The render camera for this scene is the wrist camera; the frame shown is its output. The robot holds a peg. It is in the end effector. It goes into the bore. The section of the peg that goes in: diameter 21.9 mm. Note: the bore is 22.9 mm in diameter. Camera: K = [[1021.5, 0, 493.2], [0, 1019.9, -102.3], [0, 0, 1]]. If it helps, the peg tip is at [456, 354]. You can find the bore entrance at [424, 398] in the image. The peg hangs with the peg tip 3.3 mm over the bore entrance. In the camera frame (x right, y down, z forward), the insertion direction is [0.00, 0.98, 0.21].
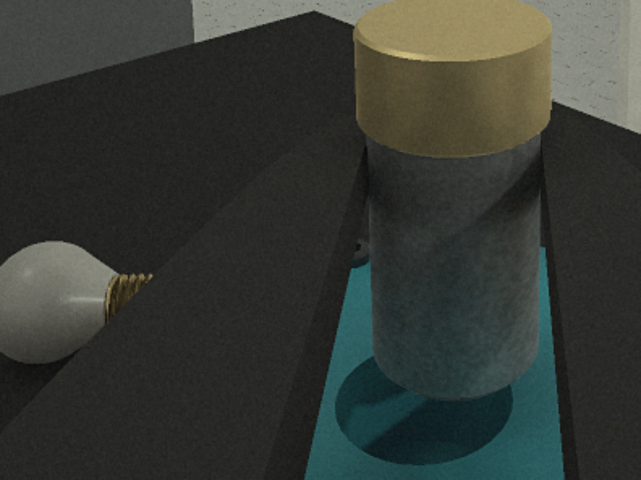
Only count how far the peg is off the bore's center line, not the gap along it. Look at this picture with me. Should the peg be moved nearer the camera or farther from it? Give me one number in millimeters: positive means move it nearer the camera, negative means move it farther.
+4.0 mm
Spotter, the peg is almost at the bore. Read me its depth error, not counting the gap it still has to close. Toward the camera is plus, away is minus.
-4.0 mm
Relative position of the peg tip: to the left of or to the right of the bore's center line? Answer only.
Right
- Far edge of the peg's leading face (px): [454, 314]
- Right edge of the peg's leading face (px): [523, 352]
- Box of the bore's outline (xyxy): [334, 343, 512, 464]
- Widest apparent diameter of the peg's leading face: 134 px
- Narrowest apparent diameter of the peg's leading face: 87 px
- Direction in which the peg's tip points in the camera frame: [0.00, 0.98, 0.21]
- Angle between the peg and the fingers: 90.0°
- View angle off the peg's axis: 53.8°
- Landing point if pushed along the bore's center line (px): [456, 376]
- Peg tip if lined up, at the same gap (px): [424, 376]
